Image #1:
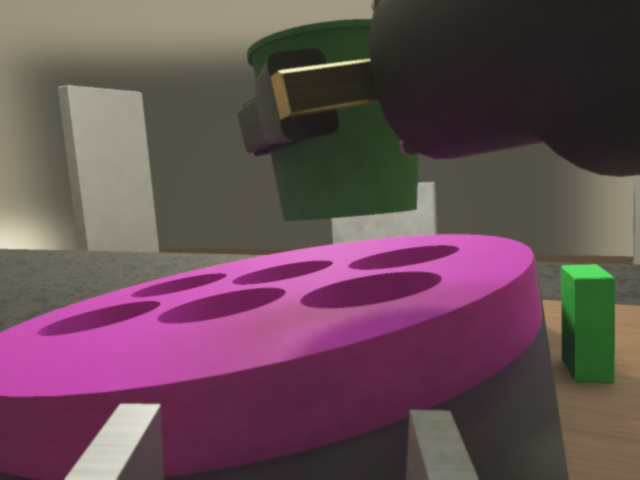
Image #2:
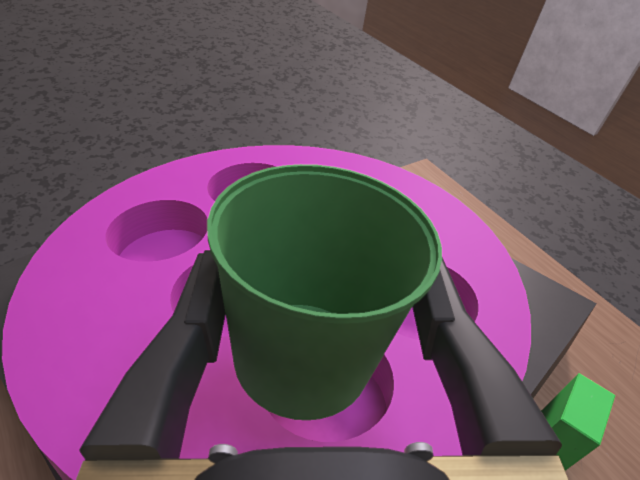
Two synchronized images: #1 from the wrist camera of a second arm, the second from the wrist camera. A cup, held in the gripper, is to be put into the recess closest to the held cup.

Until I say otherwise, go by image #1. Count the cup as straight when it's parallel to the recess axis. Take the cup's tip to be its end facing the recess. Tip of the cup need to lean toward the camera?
No
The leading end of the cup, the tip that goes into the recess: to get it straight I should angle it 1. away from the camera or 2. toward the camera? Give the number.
1
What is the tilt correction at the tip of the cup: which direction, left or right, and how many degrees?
Right, 5°
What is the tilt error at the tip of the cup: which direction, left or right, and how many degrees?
Left, 5°
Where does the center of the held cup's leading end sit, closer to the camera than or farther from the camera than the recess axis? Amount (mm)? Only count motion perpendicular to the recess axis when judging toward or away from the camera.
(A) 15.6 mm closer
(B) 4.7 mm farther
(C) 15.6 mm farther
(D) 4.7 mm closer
A
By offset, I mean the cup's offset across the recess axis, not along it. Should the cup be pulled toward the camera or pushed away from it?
pushed
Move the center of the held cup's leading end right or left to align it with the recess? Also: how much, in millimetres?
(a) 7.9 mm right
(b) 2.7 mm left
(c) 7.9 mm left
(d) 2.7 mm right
d
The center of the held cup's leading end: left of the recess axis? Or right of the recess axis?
Left
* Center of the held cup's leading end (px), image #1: (349, 214)
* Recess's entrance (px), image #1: (370, 288)
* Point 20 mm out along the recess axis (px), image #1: (361, 237)
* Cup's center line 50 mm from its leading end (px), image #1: (338, 70)
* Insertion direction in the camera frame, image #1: [0.18, 0.98, 0.10]
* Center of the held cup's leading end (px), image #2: (302, 356)
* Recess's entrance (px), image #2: (326, 376)
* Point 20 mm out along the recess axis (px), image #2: (328, 345)
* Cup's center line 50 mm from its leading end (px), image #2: (323, 247)
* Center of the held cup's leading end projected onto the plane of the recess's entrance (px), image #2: (301, 403)
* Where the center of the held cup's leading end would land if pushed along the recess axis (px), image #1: (364, 298)
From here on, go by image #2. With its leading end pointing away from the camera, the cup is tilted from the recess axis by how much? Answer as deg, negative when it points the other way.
0
